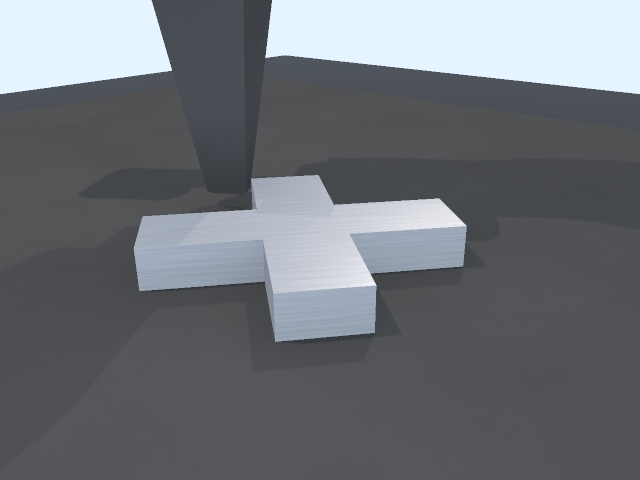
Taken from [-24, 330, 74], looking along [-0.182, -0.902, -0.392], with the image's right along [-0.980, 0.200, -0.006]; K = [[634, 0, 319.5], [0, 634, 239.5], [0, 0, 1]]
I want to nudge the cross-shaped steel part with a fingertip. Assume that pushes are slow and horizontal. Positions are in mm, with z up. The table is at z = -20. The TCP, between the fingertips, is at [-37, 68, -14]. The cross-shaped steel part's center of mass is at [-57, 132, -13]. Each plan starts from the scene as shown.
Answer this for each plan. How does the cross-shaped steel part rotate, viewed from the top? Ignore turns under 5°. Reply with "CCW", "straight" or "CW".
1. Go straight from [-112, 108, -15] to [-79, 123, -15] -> CW
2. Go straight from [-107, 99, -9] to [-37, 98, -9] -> CCW
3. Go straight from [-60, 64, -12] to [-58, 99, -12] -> straight
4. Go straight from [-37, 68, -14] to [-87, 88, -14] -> CW
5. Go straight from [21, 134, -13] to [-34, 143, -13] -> CCW
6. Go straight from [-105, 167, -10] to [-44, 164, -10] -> CW
